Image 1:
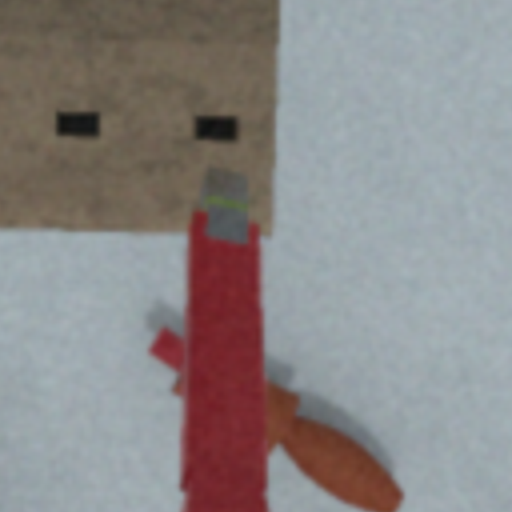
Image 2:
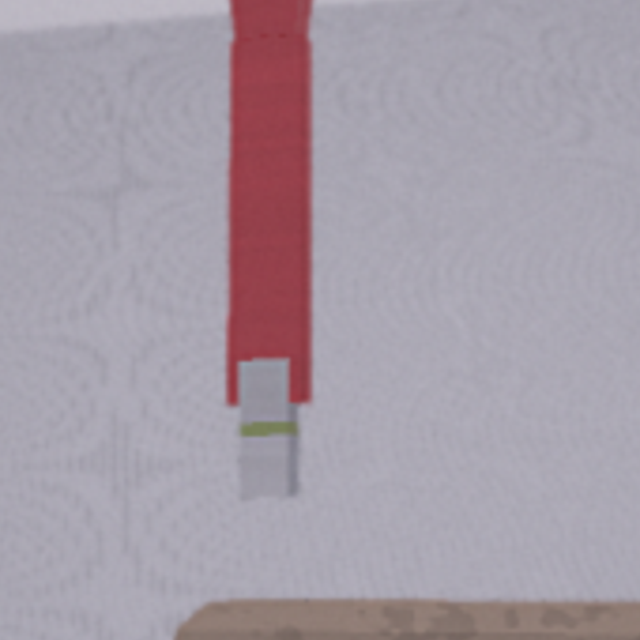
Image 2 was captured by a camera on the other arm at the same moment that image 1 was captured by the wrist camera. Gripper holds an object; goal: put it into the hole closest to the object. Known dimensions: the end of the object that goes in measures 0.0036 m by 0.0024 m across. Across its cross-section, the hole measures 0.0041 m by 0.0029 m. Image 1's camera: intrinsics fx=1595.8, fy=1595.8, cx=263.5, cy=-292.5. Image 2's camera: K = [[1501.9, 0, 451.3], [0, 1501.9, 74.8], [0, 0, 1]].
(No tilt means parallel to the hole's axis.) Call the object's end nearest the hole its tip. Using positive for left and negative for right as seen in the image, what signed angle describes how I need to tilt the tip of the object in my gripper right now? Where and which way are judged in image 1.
-2.1°

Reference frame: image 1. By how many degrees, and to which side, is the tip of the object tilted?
2.1° to the left

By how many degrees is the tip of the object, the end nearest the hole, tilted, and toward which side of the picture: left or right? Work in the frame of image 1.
2.1° to the left

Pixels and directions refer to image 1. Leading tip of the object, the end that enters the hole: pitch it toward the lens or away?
Toward the lens

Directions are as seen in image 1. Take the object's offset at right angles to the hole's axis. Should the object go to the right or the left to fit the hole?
It should go to the left.
